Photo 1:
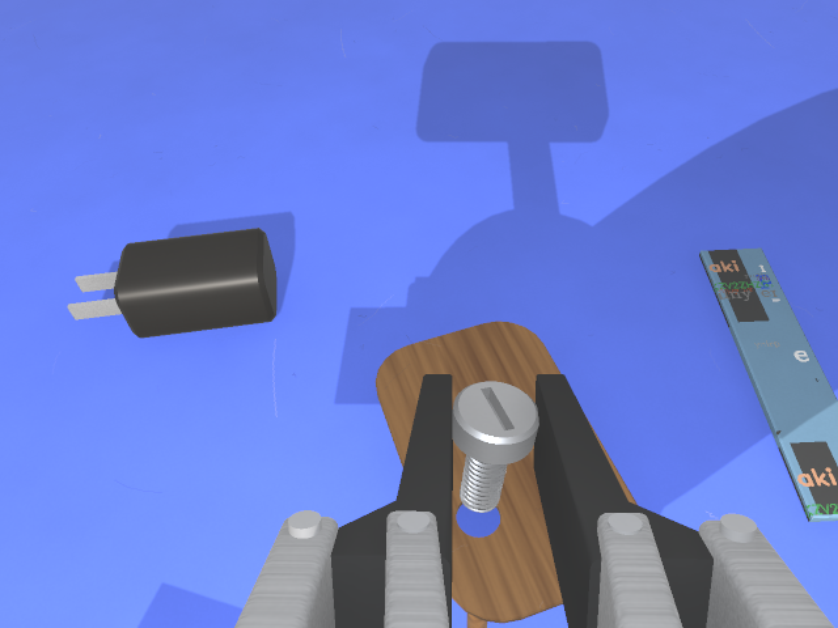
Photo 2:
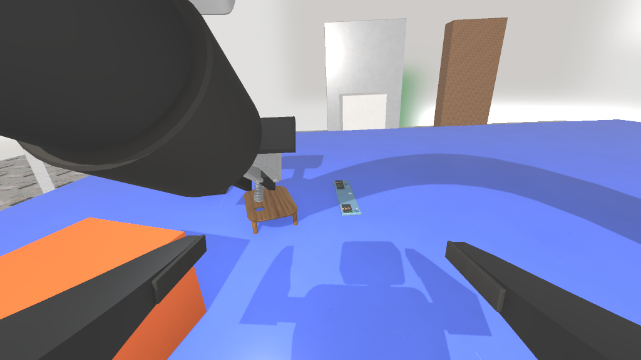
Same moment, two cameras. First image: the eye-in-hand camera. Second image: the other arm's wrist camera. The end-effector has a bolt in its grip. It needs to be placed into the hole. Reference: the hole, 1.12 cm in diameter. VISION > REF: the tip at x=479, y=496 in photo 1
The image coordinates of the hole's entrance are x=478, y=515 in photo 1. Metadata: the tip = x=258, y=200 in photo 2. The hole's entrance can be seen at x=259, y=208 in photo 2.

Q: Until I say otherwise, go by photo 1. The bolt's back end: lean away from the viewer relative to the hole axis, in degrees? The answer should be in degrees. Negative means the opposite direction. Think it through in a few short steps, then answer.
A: If it were straight, the bolt would be seen about 26° from end-on
It's seen about 39° from end-on
Its back end leans 39 - 26 = 13° away from the viewer, so its tip points toward the viewer
Final answer: +13
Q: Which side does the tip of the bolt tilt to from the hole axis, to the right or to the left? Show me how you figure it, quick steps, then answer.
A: Tip at x=479, y=496
30 mm back along its center line: x=497, y=408
If it were straight, that would be at x=482, y=431
The difference has a component of 14.1 px to the right
At about 4.71 px/mm, that's 14.1 / 4.71 = 3.0 mm
Its back end leans asin(3.0 / 30) = 6° that way, so its tip points to the left
Final answer: left
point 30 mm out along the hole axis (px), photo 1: x=481, y=456
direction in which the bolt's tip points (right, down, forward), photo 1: [-0.09, 0.80, 0.59]
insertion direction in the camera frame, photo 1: [0.04, 0.66, 0.75]
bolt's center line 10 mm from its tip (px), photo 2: x=258, y=191
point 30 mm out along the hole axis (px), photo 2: x=255, y=182
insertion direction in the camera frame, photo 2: [0.04, 0.93, 0.36]
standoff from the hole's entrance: 9.2 mm
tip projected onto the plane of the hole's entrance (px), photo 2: x=259, y=208
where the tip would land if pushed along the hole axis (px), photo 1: x=478, y=513
